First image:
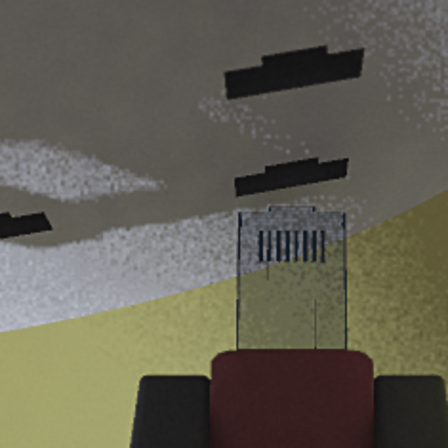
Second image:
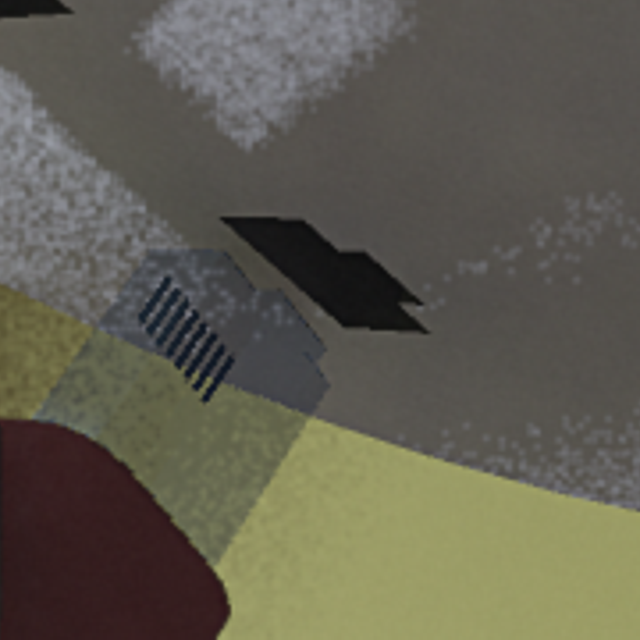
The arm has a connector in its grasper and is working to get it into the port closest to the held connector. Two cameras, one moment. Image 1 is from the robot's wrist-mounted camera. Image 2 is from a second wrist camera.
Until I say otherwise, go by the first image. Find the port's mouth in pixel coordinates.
(291,177)

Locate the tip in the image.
(291,218)

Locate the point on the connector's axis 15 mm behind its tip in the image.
(291,358)

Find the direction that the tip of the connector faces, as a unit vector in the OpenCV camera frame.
[0.00, -0.90, 0.44]

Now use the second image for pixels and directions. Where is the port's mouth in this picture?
(324,275)

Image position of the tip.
(242,313)

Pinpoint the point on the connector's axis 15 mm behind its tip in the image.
(109,513)

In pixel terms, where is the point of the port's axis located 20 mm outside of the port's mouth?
(186,585)

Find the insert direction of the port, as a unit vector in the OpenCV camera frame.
[0.44, -0.76, 0.48]

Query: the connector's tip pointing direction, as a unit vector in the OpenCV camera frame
[0.55, -0.63, 0.54]

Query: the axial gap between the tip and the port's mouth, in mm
3.2

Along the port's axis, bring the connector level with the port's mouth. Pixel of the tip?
(262,267)

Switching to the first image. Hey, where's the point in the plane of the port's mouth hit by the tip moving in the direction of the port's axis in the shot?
(286,191)

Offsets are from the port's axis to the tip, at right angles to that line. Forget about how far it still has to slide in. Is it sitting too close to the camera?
No

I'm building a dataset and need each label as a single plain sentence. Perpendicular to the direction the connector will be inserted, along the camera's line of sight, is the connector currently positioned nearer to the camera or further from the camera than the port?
It is positioned further from the camera.

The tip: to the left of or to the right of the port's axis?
Left

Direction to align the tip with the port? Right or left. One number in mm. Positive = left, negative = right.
-0.8

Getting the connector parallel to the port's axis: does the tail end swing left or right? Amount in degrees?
11° right

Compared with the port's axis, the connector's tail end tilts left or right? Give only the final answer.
Left

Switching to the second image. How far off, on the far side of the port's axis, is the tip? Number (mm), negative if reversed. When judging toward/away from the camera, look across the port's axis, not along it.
3.4

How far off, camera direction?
3.4 mm too far from the camera.
